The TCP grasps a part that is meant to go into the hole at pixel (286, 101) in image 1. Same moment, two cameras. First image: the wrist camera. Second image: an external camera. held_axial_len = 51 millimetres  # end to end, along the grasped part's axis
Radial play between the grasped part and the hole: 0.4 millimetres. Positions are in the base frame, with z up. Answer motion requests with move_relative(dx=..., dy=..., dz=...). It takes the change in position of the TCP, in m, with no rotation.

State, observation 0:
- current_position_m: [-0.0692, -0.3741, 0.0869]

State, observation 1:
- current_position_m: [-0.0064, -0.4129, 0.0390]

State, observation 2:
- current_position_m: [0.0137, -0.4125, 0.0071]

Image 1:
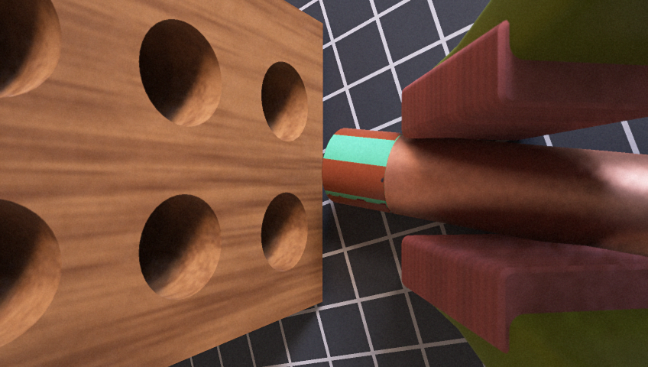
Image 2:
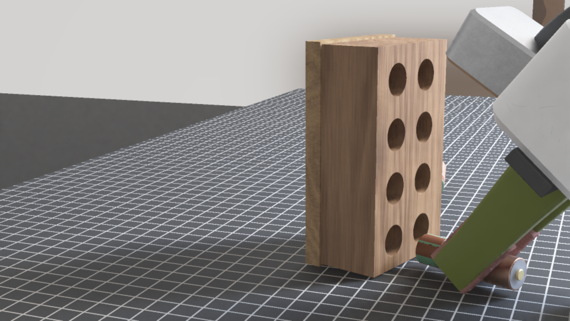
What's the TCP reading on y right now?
-0.4125
